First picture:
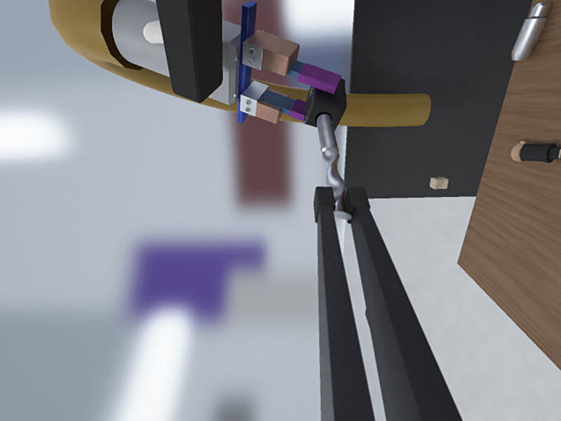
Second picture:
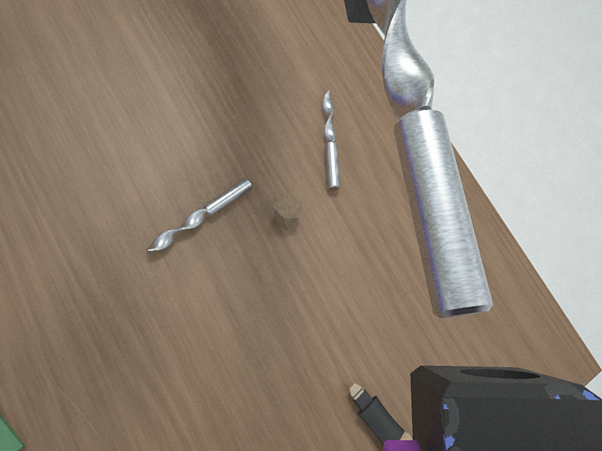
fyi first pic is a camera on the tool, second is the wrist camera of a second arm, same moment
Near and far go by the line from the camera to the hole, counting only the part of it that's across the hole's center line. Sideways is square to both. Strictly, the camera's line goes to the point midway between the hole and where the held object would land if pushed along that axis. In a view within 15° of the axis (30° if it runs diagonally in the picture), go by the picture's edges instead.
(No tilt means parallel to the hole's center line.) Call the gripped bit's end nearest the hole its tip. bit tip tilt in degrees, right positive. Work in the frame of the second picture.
9

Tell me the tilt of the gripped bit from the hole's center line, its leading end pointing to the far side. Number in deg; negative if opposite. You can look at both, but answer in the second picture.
-1

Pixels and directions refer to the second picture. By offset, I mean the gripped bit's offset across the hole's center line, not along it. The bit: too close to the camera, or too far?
Too close

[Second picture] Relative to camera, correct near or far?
Far
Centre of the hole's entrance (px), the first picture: (323, 119)
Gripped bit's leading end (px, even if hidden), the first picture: (323, 120)
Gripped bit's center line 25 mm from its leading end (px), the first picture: (327, 137)
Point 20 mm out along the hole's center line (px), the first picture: (322, 134)
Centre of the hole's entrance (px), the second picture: (498, 373)
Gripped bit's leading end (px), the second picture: (463, 315)
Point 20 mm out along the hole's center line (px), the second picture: (490, 274)
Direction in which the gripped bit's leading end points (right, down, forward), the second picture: [0.13, 0.95, -0.29]
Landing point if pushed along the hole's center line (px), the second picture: (467, 374)
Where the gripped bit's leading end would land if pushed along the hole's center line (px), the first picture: (324, 112)
